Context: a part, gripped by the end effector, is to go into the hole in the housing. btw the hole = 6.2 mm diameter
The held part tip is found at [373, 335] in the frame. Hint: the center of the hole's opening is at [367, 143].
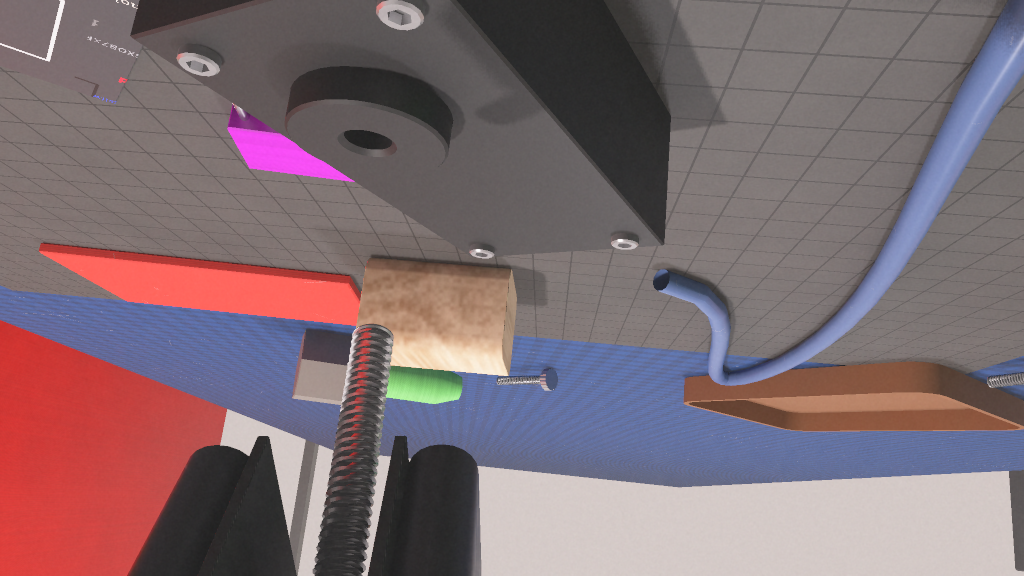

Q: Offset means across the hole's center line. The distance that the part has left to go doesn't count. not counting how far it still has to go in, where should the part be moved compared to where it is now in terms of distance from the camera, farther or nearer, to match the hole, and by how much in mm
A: farther, 1.8 mm

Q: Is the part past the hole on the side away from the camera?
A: No

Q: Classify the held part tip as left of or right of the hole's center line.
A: right

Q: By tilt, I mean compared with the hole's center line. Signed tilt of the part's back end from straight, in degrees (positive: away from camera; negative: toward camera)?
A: -27°

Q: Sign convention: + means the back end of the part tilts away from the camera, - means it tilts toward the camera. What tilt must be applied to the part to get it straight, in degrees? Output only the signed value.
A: +27

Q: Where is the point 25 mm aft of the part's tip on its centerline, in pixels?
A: [344, 536]

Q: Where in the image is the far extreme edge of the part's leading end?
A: [371, 347]

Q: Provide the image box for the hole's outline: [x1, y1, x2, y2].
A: [343, 132, 391, 154]

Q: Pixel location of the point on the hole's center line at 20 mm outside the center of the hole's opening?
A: [342, 293]

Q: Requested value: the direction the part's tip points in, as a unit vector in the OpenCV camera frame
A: [0.00, -0.75, 0.66]

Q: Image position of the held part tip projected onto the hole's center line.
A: [336, 332]
